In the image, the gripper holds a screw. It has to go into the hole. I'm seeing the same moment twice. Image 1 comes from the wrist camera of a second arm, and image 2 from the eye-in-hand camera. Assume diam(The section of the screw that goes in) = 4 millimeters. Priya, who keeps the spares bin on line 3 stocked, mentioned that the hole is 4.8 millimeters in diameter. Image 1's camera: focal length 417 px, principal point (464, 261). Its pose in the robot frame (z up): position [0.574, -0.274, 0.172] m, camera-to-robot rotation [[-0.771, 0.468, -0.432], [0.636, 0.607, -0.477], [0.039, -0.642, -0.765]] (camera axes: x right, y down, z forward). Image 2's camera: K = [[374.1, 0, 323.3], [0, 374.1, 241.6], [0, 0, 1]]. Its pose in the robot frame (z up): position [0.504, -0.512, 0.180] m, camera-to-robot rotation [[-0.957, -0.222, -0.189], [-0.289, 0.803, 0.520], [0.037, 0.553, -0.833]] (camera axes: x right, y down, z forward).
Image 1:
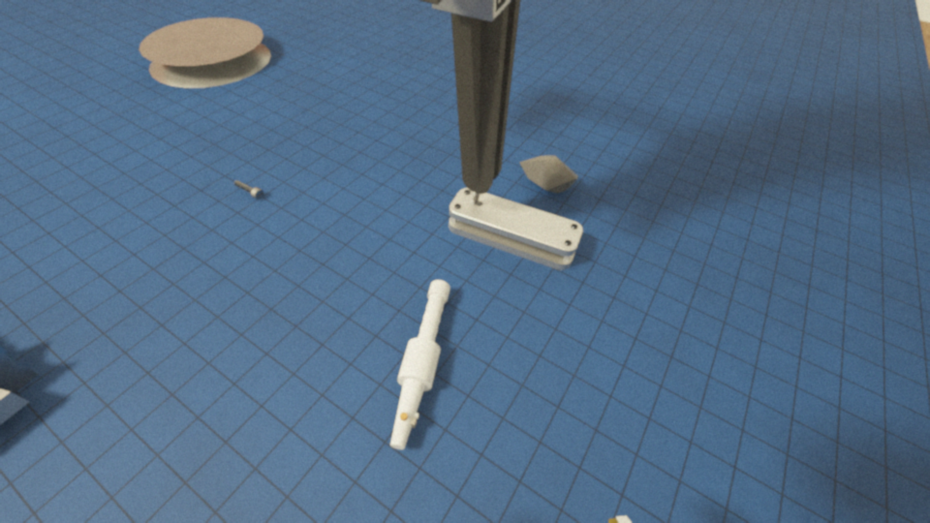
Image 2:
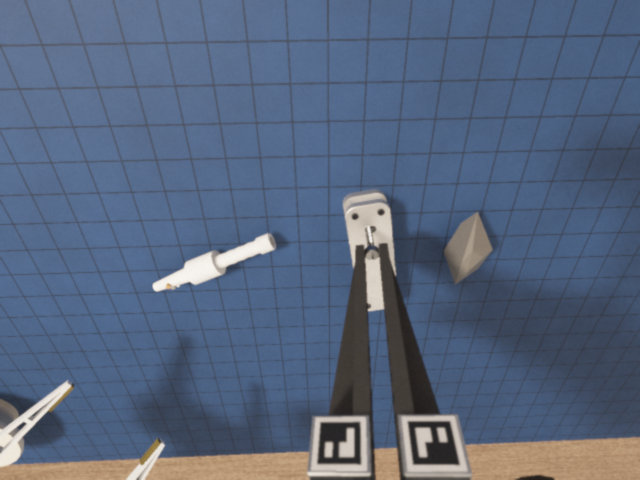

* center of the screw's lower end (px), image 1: (474, 202)
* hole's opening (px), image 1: (479, 203)
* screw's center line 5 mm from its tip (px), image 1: (476, 197)
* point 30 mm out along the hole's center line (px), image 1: (482, 163)
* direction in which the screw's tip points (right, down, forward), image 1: [-0.14, 0.56, 0.81]
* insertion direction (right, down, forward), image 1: [-0.04, 0.64, 0.77]
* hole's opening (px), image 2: (372, 229)
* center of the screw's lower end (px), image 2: (367, 228)
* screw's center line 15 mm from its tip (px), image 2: (370, 246)
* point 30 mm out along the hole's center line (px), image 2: (380, 260)
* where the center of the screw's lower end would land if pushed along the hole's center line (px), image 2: (367, 227)
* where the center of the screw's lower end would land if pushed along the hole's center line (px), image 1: (474, 205)
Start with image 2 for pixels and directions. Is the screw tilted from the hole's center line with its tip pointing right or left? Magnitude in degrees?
3° right
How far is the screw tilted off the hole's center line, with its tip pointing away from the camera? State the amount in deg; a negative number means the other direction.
-7
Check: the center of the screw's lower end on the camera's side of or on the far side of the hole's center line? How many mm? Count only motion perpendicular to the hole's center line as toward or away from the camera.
2 mm to the camera's side
